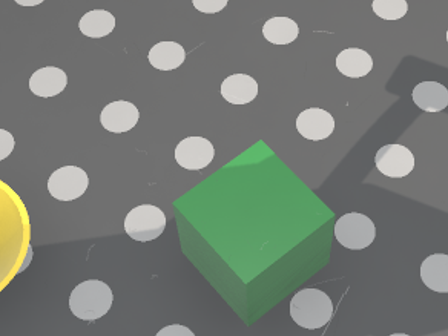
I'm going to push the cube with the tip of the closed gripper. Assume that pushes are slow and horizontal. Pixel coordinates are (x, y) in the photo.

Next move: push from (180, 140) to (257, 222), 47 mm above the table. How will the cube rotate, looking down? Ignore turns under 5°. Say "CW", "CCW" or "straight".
straight
